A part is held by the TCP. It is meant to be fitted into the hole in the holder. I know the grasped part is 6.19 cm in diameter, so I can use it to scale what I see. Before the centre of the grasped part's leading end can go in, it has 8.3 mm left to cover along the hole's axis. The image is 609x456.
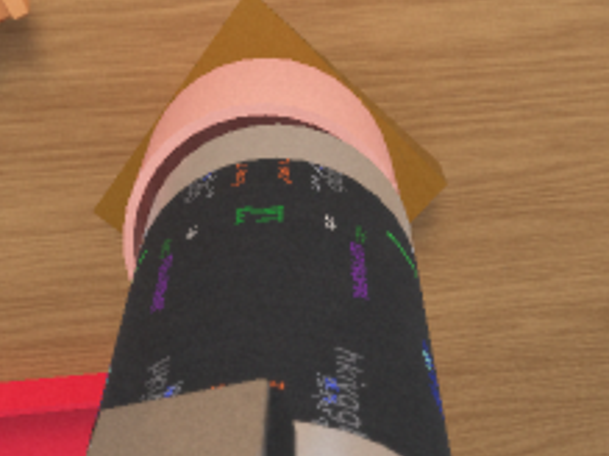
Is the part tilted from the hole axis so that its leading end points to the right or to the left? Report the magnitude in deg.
right, 1 degree
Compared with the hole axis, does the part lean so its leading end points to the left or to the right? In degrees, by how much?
right, 1 degree
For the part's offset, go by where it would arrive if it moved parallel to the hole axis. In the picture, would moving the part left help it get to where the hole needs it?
Yes
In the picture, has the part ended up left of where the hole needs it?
No
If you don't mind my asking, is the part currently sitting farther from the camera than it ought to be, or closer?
closer
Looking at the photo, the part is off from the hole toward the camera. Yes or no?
Yes
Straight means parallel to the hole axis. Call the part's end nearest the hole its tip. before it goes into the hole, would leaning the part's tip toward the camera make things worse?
yes
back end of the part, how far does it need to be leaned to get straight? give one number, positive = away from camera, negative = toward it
-5°
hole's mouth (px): (266,257)
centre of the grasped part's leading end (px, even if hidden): (278,258)
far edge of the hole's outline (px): (263,371)
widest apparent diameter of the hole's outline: 265 px
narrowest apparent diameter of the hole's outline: 255 px
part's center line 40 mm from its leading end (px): (275,358)
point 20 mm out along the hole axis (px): (264,294)
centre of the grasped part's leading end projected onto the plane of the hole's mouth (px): (278,244)
